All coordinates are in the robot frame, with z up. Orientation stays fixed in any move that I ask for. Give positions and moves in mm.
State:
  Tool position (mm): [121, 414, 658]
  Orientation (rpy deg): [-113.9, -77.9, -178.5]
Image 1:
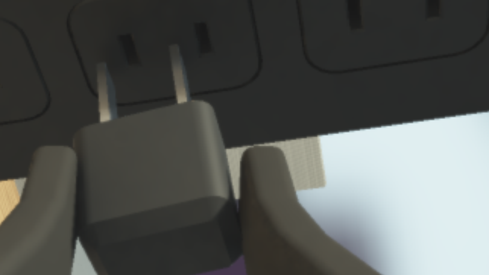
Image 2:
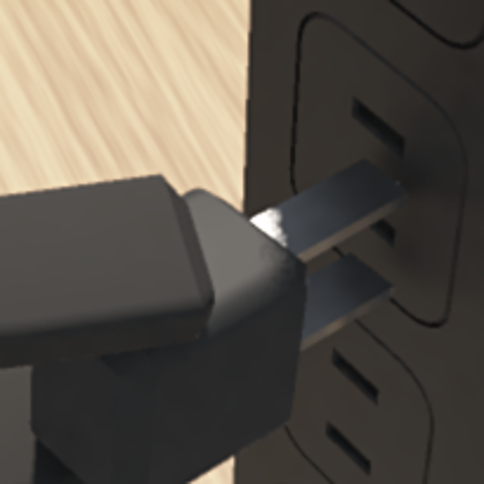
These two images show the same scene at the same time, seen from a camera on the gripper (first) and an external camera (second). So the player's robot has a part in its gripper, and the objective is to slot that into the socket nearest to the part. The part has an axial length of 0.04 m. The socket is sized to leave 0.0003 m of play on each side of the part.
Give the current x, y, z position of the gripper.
[121, 414, 658]
